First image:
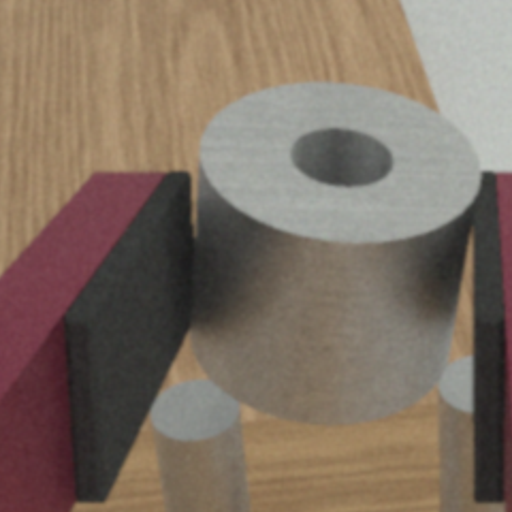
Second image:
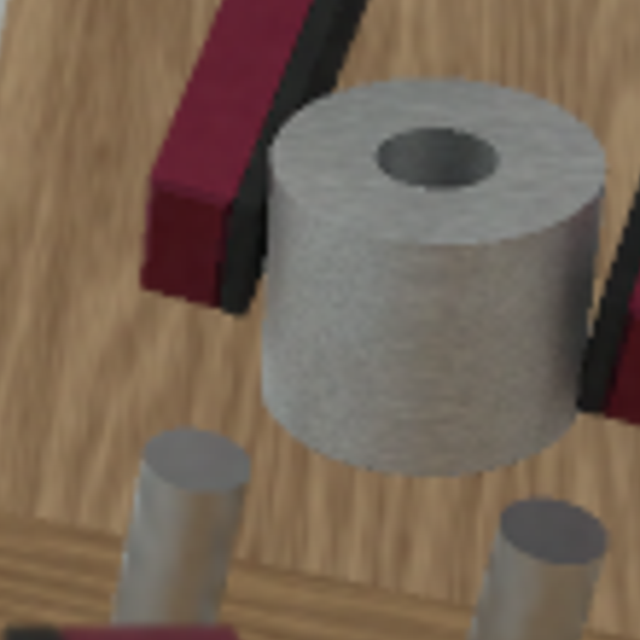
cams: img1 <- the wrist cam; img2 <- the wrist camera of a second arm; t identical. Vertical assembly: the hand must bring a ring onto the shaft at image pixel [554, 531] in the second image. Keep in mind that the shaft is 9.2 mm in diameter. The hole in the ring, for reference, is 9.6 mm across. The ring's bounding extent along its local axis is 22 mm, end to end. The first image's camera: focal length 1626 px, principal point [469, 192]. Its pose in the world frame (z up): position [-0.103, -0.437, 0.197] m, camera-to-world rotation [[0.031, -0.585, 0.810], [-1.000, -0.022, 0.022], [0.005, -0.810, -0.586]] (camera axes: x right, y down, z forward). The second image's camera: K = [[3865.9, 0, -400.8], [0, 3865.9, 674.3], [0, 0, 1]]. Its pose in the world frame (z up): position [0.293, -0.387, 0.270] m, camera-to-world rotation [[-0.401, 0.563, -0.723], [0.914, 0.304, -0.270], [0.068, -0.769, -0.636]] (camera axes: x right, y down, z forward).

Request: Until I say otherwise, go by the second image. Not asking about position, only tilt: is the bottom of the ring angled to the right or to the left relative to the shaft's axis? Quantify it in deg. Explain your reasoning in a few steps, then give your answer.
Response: Bottom at [419, 389]
20 mm back along its center line: [435, 179]
If it were straight, that would be at [470, 184]
The difference has a component of 34.9 px to the left
At about 12.78 px/mm, that's 34.9 / 12.78 = 2.7 mm
Its back end leans asin(2.7 / 20) = 8° that way, so its bottom points to the right
So: 8 deg right

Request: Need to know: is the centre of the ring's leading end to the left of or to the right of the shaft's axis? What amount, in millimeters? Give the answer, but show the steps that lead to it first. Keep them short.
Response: Bottom at [419, 389], shaft at [554, 531]
Gap along the axis ≈ 10.1 mm
Pushed straight on, it lands at [395, 486]
Its miss has a component of 164.5 px to the left
Scale that way ≈ 12.17 px/mm
Offset = 164.5 / 12.17 = 13.5 mm
So: 13.5 mm left

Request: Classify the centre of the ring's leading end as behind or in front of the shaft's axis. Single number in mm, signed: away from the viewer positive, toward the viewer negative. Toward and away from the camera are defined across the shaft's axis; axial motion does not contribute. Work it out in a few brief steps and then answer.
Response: The second image: bottom at [419, 389], shaft at [554, 531]
The first image: bottom at [320, 336], shaft at [195, 409]
Let g be the gap along the axis, d the offset away from the second image's camera, and s the offset to the right in the second image
s ≈ -13.5 mm
In the second image it looks 8.5 mm out along the axis: 0.82 g + 0.57 d + 0.01 s = 8.5
In the first image it looks 5.4 mm out along the axis: 0.73 g - 0.67 d + 0.11 s = 5.4
Solving: g = 10.1 mm, d = 0.7 mm
So: 0.7
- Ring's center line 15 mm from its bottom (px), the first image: [334, 216]
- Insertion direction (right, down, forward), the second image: [-0.07, 0.77, 0.64]
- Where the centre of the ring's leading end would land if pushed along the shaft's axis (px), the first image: [325, 409]

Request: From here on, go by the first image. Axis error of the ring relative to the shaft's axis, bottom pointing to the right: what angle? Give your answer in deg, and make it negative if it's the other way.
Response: -8

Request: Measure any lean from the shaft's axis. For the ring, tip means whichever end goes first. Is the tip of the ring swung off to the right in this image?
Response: No.
